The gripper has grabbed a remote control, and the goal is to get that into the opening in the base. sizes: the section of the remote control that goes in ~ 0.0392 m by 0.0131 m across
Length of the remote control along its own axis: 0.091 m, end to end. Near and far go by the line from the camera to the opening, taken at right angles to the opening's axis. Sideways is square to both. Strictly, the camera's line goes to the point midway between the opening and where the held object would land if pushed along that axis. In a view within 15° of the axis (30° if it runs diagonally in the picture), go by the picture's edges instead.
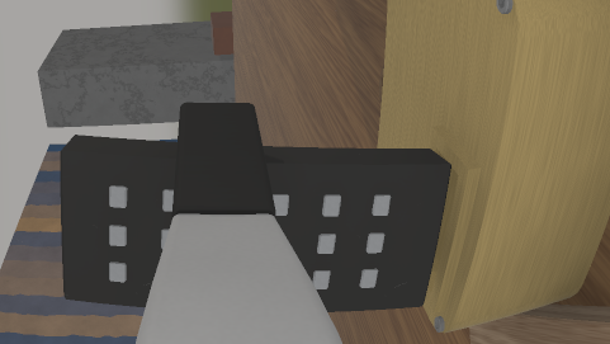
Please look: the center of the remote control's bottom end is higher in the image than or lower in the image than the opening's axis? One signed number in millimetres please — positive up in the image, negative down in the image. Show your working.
Leading end at (429, 228), opening at (435, 223)
Gap along the axis ≈ 4.3 mm
Pushed straight in, it lands at (444, 225)
Its miss has a component of 3.7 px down in the image
Scale that way ≈ 3.73 px/mm
Offset = 3.7 / 3.73 = 1.0 mm
Final answer: -1.0
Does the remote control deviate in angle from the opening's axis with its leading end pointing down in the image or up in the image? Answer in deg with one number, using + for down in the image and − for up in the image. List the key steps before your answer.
Leading end at (429, 228)
50 mm back along its center line: (234, 230)
If it were straight, that would be at (234, 253)
The difference has a component of 22.9 px up in the image
At about 4.08 px/mm, that's 22.9 / 4.08 = 5.6 mm
Its tail end leans asin(5.6 / 50) = 6° that way, so its leading end points down in the image
Final answer: +6
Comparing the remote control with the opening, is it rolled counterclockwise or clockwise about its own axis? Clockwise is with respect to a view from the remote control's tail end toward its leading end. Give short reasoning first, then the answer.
Across its leading end, its midline runs from (416, 291) to (441, 158)
Matched to the opening, that would run from (411, 282) to (448, 165)
So it's rolled about 13° counterclockwise
Final answer: Counterclockwise
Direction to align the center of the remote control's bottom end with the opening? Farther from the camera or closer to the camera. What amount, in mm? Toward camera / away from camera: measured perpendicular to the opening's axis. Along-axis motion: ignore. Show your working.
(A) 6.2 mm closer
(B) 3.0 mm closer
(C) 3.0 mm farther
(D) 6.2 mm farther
Leading end at (429, 228), opening at (435, 223)
Gap along the axis ≈ 4.3 mm
Pushed straight in, it lands at (444, 225)
Its miss has a component of 9.4 px closer to the camera
Scale that way ≈ 1.52 px/mm
Offset = 9.4 / 1.52 = 6.2 mm
Final answer: D
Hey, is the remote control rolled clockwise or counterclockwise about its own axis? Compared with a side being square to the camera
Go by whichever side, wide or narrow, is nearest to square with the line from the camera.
Clockwise
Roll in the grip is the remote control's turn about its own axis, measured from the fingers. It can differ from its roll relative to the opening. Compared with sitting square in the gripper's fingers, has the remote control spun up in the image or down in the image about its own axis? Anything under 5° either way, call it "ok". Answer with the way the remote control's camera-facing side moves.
Up
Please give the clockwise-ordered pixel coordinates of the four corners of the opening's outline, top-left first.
(436, 147), (458, 175), (431, 293), (415, 262)
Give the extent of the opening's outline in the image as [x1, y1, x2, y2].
[415, 147, 458, 293]
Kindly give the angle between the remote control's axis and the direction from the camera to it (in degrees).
66°
